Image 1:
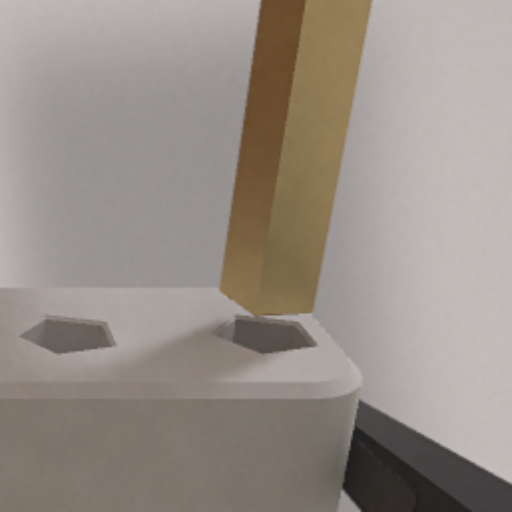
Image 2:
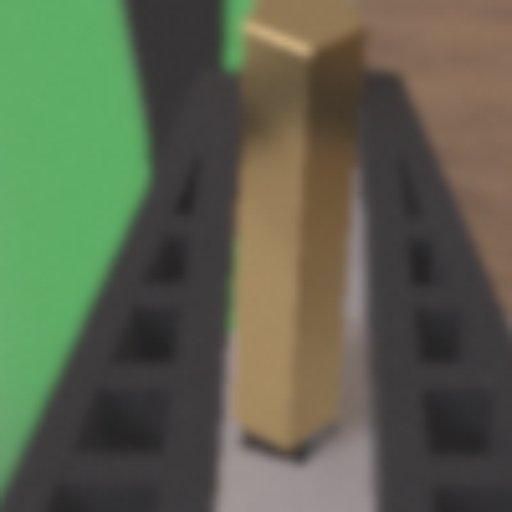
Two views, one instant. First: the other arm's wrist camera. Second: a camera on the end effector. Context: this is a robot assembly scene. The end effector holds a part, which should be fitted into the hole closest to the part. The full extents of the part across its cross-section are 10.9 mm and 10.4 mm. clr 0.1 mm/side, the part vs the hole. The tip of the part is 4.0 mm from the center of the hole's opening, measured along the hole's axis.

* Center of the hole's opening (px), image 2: [288, 419]
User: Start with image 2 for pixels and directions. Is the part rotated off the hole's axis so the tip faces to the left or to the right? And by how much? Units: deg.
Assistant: Left, 1.3°
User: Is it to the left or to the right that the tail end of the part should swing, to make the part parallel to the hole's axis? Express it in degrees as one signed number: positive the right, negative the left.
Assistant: -1.3
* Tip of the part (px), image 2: [284, 409]
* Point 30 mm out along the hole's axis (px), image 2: [291, 240]
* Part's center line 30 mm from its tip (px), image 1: [312, 42]
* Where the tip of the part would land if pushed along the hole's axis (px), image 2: [284, 430]
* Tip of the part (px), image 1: [269, 297]
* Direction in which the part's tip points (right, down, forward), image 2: [-0.07, 0.77, 0.63]
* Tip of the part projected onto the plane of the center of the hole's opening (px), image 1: [264, 328]
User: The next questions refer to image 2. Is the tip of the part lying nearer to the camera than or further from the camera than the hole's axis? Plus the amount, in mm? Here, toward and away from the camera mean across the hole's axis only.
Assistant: Nearer, 1 mm
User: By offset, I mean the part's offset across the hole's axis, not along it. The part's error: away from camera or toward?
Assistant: Toward the camera.
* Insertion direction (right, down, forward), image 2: [-0.06, 0.70, 0.72]
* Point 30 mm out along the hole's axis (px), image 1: [302, 75]
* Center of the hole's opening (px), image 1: [264, 333]
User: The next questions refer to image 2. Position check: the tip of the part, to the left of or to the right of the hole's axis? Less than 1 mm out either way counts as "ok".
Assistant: ok
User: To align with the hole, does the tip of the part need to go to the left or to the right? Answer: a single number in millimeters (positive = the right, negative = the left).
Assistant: 0
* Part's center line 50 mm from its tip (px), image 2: [303, 30]
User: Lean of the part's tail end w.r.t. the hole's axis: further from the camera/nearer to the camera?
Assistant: Further
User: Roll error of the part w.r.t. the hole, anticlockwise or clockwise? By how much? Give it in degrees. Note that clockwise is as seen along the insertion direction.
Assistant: Clockwise, 13.8°
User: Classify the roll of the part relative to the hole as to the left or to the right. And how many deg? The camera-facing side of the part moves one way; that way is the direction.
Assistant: Left, 13.8°
